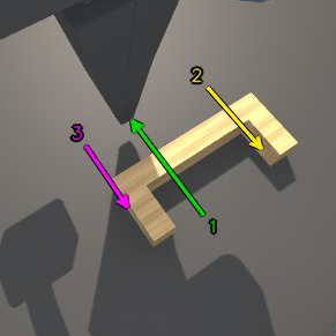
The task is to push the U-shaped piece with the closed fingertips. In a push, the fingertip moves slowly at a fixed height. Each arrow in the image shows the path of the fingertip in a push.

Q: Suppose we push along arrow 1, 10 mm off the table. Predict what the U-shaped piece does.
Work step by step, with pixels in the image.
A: The push goes from (202, 214) to (132, 121).
In the image, it goes mostly up.
The center of mass is at (197, 157).
The push's line passes left of the center of mass.
Pushing up, left of the center of mass, turns it clockwise.
Answer: It slides, and turns clockwise by about 40° (seen from above).
